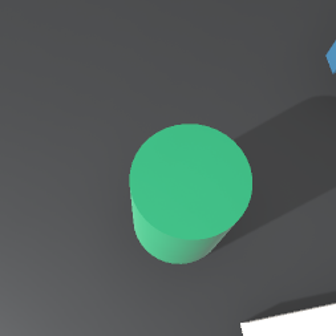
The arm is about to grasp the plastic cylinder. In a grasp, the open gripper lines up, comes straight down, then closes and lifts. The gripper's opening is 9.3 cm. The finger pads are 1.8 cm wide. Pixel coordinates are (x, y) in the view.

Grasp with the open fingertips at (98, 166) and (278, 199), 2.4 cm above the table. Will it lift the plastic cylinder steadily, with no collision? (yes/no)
yes
